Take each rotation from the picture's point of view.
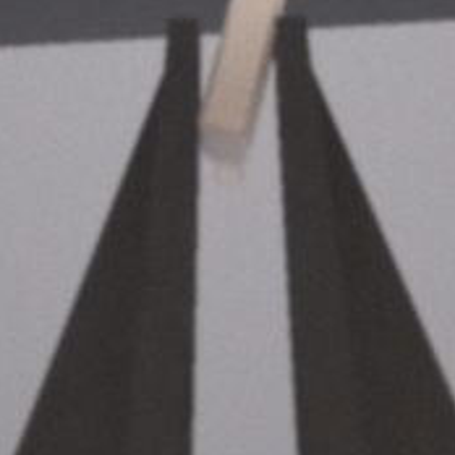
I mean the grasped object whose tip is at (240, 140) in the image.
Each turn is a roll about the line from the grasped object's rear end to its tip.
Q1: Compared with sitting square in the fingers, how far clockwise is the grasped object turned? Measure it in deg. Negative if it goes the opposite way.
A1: 15
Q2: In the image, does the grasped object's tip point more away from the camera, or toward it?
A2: Away
